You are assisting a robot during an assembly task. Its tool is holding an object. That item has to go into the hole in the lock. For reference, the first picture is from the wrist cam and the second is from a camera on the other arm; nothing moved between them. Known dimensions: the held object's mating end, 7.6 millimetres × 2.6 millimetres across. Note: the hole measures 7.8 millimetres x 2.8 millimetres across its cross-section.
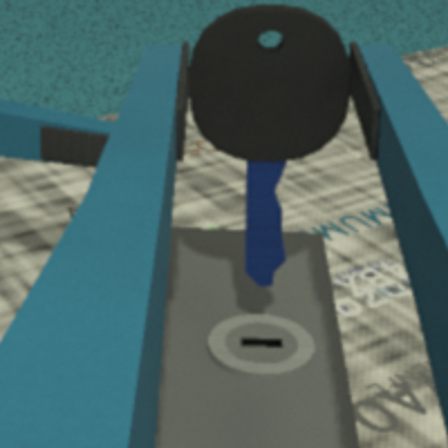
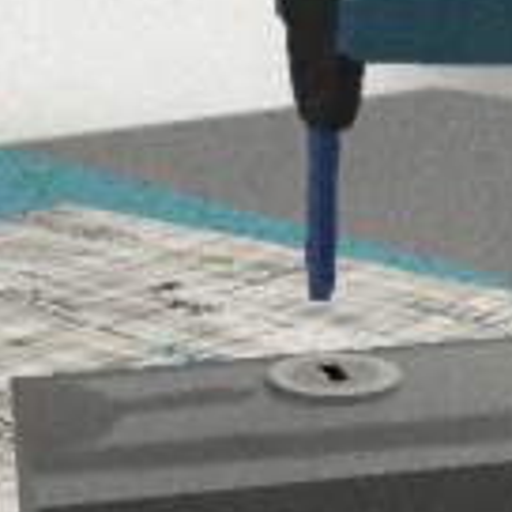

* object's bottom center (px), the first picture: (265,282)
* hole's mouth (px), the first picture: (261,342)
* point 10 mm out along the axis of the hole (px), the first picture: (265,297)
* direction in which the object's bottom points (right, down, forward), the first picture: [0.00, 0.94, 0.33]
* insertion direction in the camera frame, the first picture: [-0.05, 0.94, 0.34]
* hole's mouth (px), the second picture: (334,373)
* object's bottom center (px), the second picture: (318,298)
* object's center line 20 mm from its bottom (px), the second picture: (321,163)
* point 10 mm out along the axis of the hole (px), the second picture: (335,308)
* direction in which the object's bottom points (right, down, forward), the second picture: [0.01, 0.92, 0.38]
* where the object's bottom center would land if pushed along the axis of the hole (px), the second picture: (318,374)
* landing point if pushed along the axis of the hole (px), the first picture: (261,335)

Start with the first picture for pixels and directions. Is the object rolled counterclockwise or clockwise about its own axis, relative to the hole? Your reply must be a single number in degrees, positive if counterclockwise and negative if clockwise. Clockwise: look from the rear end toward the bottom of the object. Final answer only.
0

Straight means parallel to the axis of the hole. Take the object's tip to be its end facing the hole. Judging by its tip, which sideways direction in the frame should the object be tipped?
Left

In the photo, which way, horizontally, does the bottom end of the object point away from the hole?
Right

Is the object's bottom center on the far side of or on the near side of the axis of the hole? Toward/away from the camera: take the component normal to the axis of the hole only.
far side

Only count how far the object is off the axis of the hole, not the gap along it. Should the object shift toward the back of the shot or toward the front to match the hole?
Toward the front

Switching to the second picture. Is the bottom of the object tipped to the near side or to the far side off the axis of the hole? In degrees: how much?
3° to the far side

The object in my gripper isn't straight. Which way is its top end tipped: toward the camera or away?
Toward the camera.

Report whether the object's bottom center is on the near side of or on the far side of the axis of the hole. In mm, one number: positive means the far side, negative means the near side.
-0.6
